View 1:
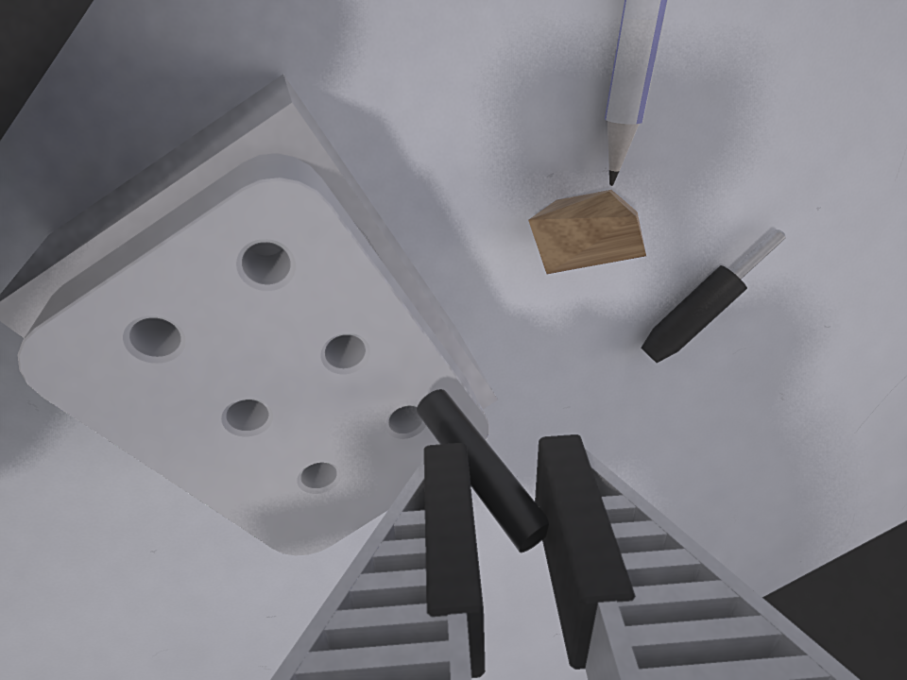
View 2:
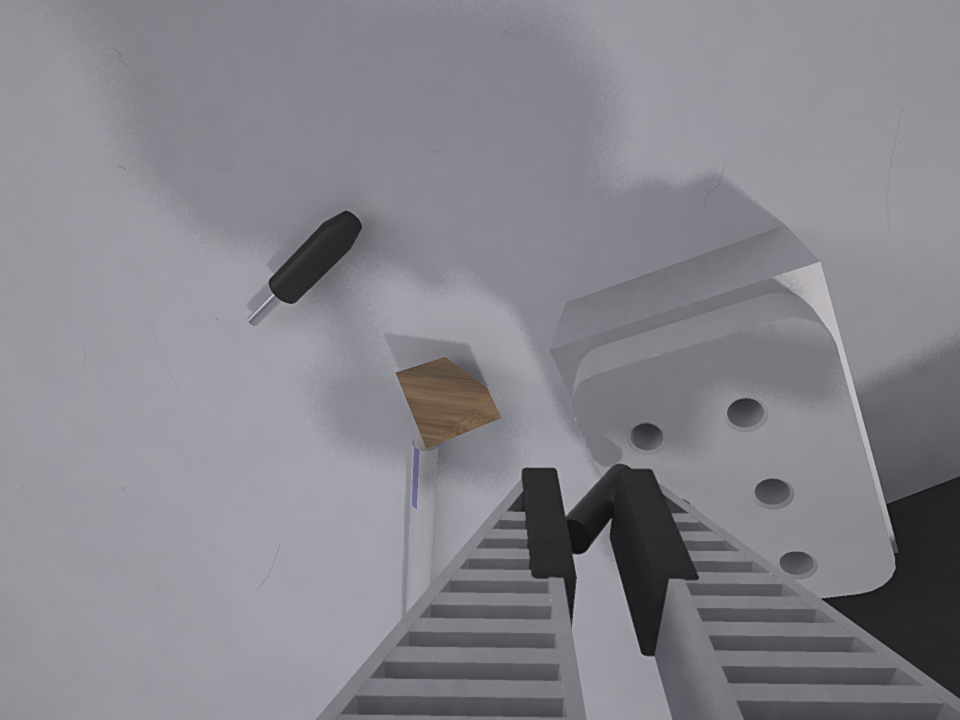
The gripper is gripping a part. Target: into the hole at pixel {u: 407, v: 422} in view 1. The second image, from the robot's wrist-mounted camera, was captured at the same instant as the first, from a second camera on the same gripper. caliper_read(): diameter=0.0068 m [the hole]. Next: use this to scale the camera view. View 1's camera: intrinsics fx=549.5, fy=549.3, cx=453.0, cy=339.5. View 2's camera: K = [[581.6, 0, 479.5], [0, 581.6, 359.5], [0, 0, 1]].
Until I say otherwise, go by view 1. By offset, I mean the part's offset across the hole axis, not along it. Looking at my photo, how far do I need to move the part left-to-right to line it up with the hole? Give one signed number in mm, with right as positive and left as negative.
-5.5 mm
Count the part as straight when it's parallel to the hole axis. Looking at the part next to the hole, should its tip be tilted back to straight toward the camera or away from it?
Its tip should be tilted back away from the camera.
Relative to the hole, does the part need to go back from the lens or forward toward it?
Back from the lens, 6.6 mm.
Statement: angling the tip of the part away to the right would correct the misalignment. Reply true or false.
true
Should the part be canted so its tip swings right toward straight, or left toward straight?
Right
